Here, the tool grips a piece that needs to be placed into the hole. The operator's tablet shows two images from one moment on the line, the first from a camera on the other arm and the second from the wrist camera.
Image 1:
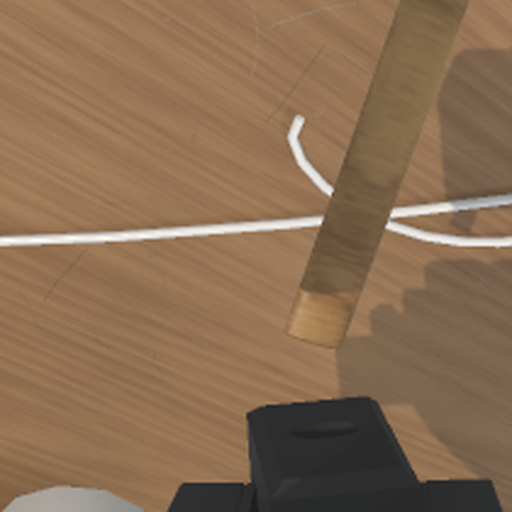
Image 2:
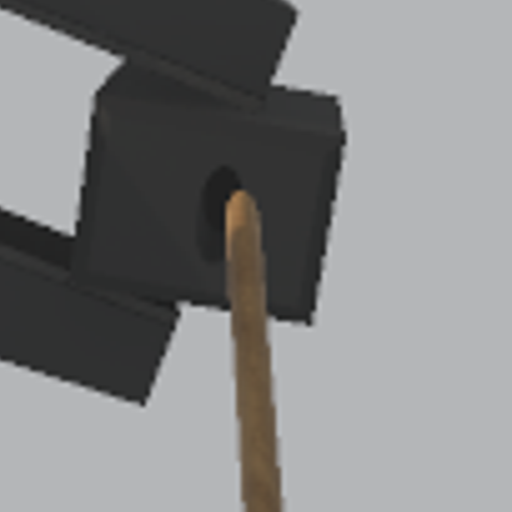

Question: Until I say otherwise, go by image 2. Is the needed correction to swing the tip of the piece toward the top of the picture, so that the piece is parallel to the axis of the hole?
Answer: No

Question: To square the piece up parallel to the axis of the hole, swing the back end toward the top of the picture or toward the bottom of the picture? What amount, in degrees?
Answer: 23.7 deg up

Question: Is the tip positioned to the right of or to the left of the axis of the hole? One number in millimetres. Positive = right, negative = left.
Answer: 2.2

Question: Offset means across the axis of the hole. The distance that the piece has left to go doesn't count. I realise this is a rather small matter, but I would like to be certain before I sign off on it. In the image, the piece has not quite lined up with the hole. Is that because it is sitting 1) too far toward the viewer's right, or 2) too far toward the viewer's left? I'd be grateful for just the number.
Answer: 1

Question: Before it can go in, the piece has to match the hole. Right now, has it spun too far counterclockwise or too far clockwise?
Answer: counterclockwise

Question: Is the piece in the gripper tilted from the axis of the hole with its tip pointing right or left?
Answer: Left

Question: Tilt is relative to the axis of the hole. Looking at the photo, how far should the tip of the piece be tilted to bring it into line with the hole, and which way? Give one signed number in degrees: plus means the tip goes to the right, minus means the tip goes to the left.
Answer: 3.3°
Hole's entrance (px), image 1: [325, 430]
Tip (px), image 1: [312, 341]
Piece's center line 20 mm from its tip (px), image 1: [376, 163]
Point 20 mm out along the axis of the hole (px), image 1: [321, 257]
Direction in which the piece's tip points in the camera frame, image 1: [-0.35, 0.89, 0.29]
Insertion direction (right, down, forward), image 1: [0.01, 0.86, 0.51]
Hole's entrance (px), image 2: [218, 215]
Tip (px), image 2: [242, 227]
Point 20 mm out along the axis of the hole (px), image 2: [210, 254]
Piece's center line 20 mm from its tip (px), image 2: [253, 376]
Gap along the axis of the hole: 9.9 mm
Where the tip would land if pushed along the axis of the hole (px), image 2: [245, 209]
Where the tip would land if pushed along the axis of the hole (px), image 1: [314, 422]
